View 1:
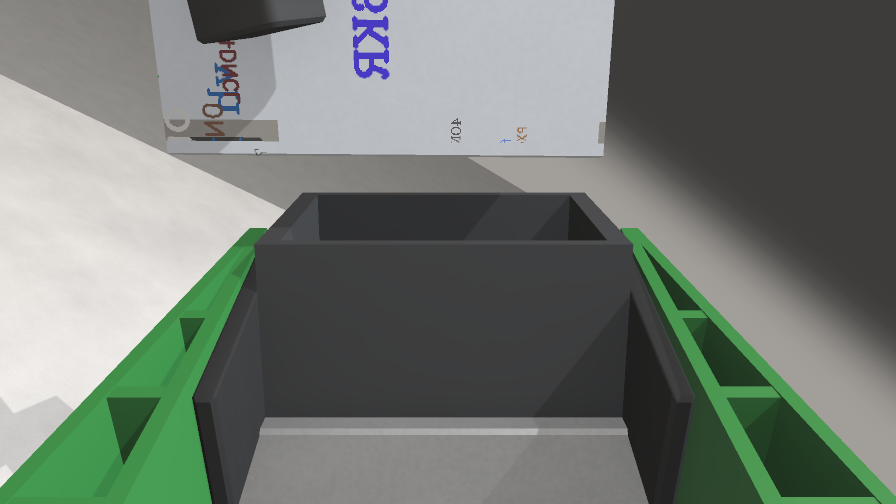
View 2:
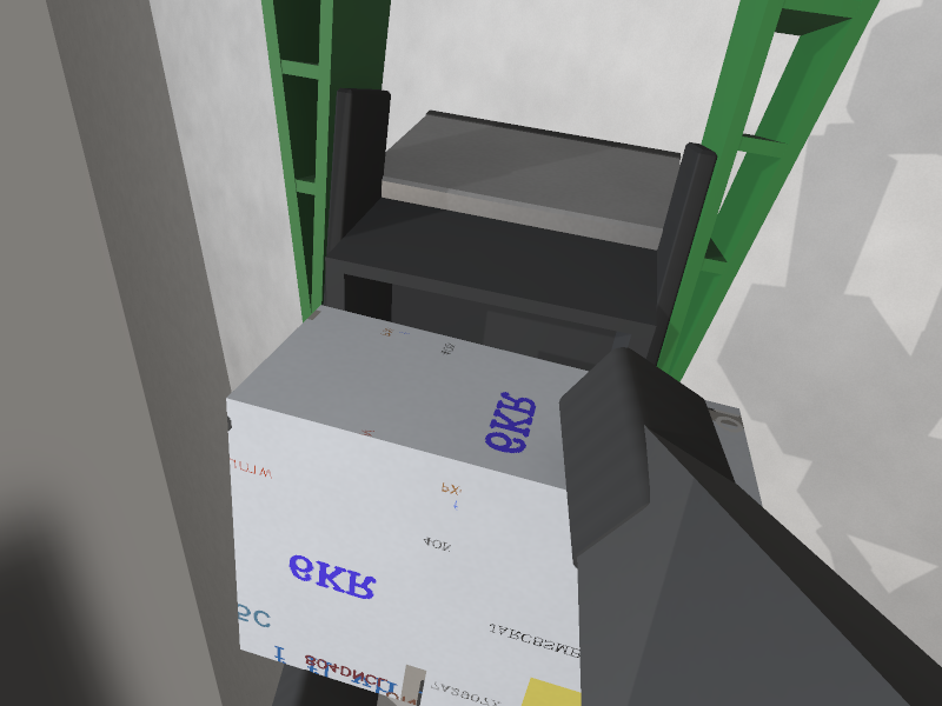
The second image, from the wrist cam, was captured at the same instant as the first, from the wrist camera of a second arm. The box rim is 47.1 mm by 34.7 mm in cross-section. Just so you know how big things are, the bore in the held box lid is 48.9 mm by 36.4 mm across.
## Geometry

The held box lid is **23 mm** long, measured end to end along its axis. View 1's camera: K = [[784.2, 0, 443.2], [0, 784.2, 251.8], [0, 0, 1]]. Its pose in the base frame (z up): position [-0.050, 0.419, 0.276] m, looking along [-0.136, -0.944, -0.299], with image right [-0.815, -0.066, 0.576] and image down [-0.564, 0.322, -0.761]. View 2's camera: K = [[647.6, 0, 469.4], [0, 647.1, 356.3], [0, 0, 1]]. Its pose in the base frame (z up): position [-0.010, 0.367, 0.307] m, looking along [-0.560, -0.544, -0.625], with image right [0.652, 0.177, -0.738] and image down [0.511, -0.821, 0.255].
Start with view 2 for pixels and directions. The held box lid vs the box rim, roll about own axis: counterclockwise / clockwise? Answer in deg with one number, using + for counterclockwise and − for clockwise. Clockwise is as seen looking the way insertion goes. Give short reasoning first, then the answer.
Across its leading end, its midline runs from (317, 428) to (684, 528)
Matched to the box rim, that would run from (317, 432) to (686, 523)
So it's rolled about 2° clockwise
Final answer: -2

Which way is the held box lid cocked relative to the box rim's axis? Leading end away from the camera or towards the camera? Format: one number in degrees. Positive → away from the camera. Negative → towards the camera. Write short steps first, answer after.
Leading end at (494, 476)
20 mm back along its center line: (461, 586)
If it were straight, that would be at (460, 597)
The difference has a component of 9.7 px towards the camera
At about 5.06 px/mm, that's 9.7 / 5.06 = 1.9 mm
Its back end leans asin(1.9 / 20) = 5° that way, so its leading end points away from the camera
Final answer: 5

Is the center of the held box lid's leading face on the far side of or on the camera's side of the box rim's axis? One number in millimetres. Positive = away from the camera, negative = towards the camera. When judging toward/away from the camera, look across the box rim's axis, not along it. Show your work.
View 2: leading end at (494, 476), box rim at (472, 387)
View 1: leading end at (397, 123), box rim at (443, 214)
Let g be the gap along the axis, d the offset away from view 2's camera, and s the offset to the right in view 2
s ≈ 7.3 mm
In view 2 it looks 10.6 mm out along the axis: 0.64 g + 0.77 d - 0.04 s = 10.6
In view 1 it looks 13.4 mm out along the axis: 0.98 g + 0.21 d + 0.03 s = 13.4
Solving: g = 12.7 mm, d = 3.6 mm
Final answer: 3.6

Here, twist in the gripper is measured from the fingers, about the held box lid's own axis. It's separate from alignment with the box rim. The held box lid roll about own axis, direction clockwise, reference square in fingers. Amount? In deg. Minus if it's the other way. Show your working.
Across its leading end, its midline runs from (317, 428) to (684, 528)
Square in the fingers, that would run from (341, 361) to (636, 582)
So it's rolled about 28° counterclockwise
Final answer: -28
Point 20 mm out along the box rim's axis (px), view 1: (443, 74)
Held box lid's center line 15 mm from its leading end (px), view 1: (395, 17)
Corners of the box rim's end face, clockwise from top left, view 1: (302, 192), (584, 192), (633, 244), (254, 244)
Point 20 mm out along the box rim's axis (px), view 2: (437, 479)
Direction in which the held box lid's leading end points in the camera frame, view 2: [0.22, -0.48, 0.85]
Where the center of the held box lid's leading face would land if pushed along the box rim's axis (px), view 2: (511, 419)
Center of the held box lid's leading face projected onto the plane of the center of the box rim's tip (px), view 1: (399, 208)

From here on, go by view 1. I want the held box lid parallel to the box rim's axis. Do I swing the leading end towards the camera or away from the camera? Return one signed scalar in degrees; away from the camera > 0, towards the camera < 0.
-6
